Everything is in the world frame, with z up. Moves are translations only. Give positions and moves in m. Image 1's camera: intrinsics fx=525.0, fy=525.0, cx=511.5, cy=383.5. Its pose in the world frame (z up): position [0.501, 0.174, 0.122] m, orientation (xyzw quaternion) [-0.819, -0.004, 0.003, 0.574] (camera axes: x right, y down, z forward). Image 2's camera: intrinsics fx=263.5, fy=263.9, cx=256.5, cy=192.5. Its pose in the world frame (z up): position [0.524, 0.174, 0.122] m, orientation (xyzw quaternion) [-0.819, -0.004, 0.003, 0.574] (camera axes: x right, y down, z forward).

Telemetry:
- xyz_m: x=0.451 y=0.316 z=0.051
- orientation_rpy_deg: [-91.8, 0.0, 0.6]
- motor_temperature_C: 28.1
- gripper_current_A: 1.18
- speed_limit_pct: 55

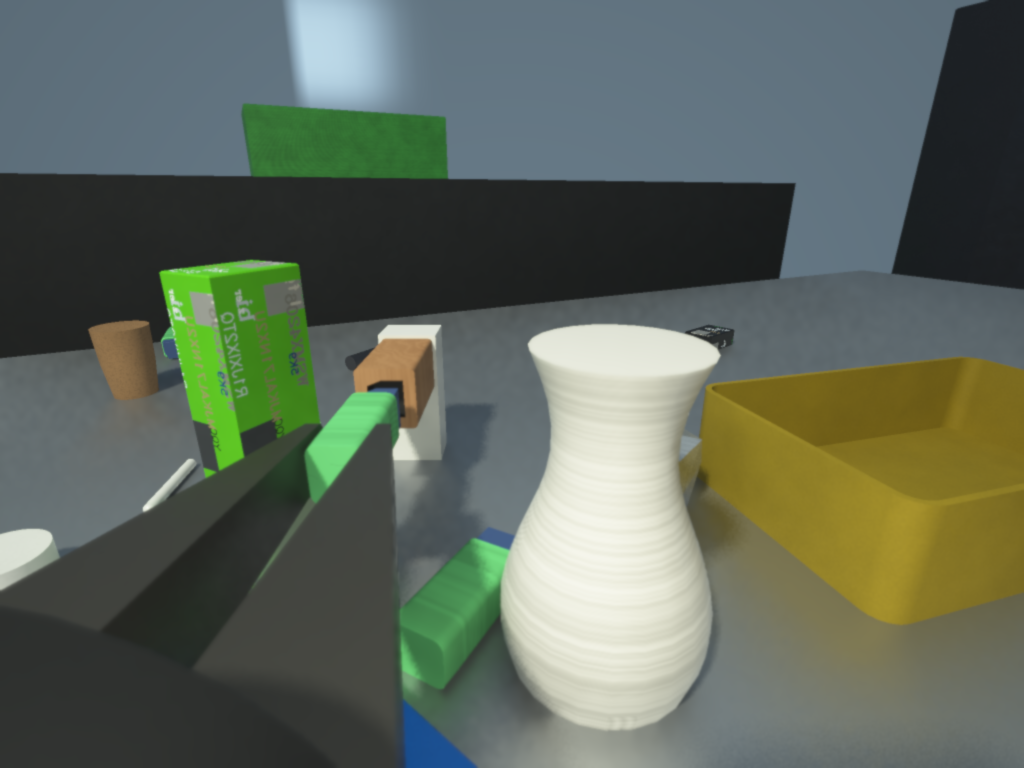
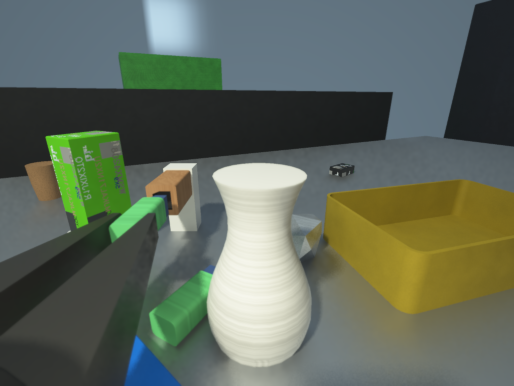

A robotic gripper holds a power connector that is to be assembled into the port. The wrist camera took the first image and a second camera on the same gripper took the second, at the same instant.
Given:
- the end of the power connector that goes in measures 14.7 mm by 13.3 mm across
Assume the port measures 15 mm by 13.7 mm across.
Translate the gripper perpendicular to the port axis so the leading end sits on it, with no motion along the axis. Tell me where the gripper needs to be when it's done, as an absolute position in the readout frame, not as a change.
x=0.451 y=0.316 z=0.051
